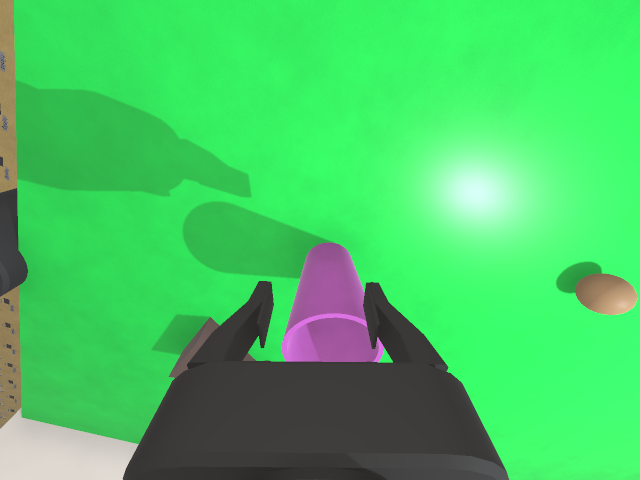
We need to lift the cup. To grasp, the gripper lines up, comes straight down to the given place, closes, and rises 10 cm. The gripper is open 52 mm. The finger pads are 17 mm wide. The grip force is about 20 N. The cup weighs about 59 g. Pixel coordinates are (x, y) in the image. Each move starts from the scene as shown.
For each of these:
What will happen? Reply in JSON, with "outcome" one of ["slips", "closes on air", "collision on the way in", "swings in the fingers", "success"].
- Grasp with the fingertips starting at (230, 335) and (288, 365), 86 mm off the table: {"outcome": "closes on air"}
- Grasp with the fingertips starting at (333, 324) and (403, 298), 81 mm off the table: {"outcome": "success"}
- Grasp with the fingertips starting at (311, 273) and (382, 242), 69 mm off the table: {"outcome": "collision on the way in"}
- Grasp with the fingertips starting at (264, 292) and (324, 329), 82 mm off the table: {"outcome": "success"}
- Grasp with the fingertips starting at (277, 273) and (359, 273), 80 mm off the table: {"outcome": "closes on air"}
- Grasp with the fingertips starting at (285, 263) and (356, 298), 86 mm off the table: {"outcome": "collision on the way in"}
